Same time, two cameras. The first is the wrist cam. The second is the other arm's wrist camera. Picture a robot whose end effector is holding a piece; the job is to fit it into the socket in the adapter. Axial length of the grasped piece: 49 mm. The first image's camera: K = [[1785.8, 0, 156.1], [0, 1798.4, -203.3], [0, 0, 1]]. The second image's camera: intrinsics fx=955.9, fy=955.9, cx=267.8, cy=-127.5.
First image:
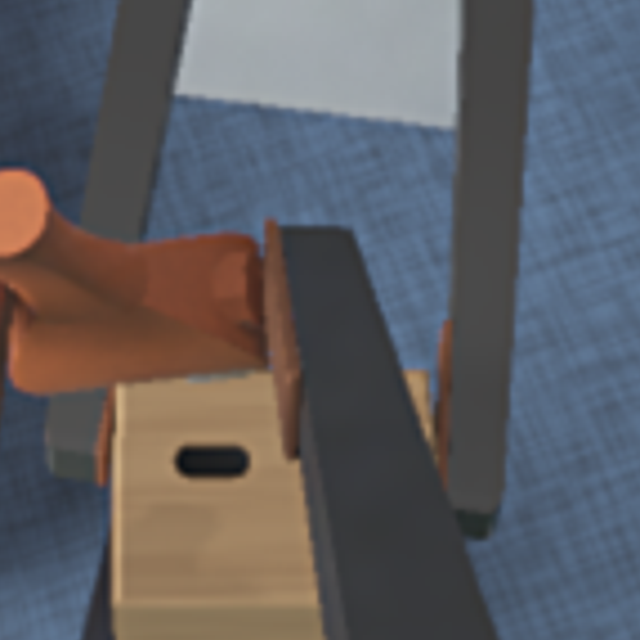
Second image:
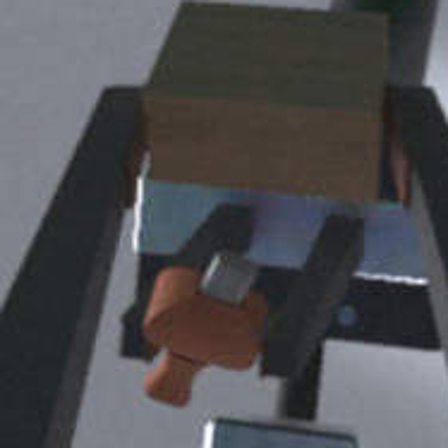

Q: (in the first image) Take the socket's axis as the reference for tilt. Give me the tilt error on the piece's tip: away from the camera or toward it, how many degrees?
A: Away from the camera, 13°

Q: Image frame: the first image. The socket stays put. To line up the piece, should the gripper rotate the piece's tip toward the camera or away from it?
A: Rotate the tip 13° toward the camera.

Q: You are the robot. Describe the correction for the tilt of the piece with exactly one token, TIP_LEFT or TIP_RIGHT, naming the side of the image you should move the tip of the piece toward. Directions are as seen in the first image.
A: TIP_LEFT

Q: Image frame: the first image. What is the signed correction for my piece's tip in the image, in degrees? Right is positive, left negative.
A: -19°

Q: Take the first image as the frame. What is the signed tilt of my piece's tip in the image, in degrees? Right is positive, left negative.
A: 19°
